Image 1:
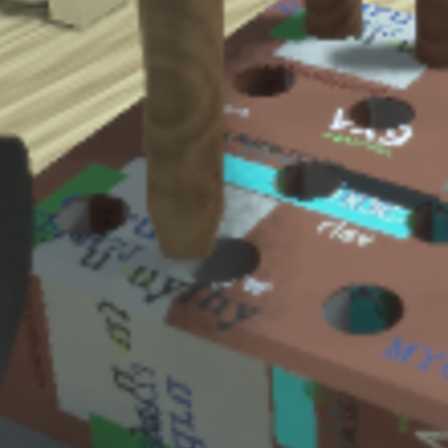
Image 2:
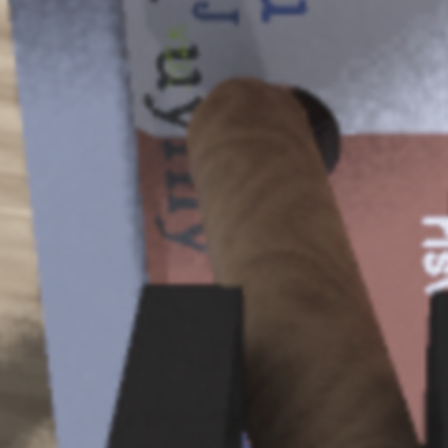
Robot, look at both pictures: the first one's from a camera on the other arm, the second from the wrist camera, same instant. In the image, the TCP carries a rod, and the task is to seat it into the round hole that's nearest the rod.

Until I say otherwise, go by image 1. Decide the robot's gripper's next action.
Swing the rod's rear end 4 degrees to the left and 12 degrees toward the viewer, pivoting on its tip. Shift the rod 3.7 mm to the right. Then push it straight in.
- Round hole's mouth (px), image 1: [221, 259]
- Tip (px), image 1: [186, 250]
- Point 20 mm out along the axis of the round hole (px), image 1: [209, 105]
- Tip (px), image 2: [241, 114]
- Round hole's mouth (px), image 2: [280, 140]
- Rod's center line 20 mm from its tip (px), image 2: [271, 222]
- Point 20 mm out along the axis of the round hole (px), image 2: [251, 274]
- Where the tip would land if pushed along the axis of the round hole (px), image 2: [244, 103]
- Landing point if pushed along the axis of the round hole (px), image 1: [187, 263]

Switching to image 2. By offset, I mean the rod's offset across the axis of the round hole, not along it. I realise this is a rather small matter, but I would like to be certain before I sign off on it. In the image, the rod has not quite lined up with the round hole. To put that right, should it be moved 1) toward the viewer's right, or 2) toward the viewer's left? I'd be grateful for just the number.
1

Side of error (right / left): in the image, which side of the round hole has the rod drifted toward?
Left
